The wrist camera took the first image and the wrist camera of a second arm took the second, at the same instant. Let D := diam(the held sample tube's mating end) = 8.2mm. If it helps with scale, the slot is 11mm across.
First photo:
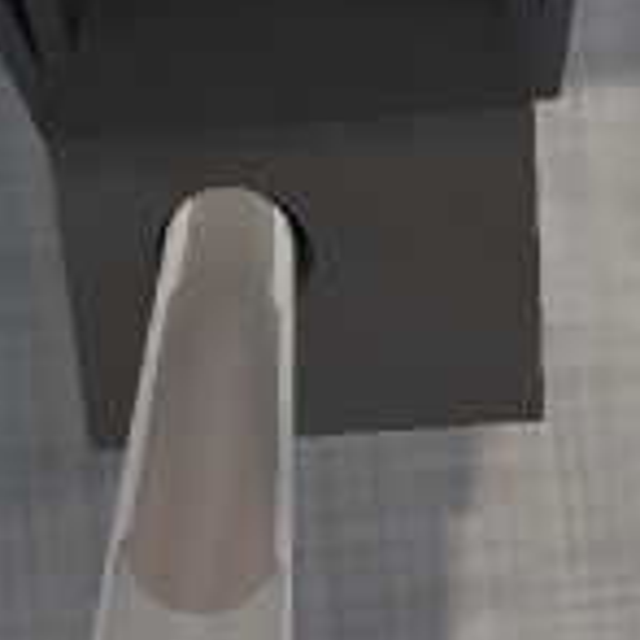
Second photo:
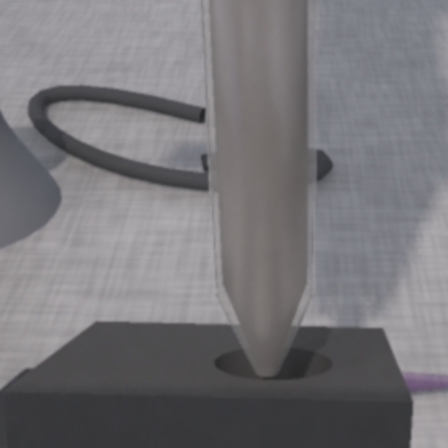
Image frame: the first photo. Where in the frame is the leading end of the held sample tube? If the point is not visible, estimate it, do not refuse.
(232, 208)
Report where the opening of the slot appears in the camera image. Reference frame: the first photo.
(233, 259)
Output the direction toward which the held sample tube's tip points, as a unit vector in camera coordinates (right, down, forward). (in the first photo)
[-0.04, -0.25, 0.97]
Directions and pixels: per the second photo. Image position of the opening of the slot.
(273, 362)
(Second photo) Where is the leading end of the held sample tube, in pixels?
(267, 371)
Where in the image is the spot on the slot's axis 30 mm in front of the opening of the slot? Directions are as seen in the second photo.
(277, 10)
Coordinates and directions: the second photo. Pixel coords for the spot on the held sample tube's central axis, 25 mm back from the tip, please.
(259, 62)
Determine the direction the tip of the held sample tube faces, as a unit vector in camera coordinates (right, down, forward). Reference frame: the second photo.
[0.00, 0.92, 0.39]
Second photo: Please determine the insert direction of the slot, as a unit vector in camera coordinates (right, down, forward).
[-0.02, 0.97, 0.25]
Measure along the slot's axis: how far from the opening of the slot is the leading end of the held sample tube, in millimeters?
0 mm
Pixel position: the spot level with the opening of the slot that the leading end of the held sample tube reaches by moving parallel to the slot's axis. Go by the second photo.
(267, 375)
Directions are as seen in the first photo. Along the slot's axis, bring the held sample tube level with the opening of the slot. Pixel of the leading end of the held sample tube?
(233, 206)
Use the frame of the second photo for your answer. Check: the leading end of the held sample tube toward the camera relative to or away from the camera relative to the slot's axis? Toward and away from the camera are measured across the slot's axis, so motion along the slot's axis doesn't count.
Toward
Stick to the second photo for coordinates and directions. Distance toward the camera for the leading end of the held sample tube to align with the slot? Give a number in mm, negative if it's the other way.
-4
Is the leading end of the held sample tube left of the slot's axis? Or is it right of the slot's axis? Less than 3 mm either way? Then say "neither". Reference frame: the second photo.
neither
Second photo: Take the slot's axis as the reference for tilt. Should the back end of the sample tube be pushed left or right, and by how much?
Right, 2°
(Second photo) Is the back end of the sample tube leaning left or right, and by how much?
Left, 2°
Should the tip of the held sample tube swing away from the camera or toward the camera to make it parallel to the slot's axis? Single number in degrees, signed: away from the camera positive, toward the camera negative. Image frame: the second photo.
-8
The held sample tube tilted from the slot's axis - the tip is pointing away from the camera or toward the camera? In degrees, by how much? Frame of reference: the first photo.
Away, 8 degrees
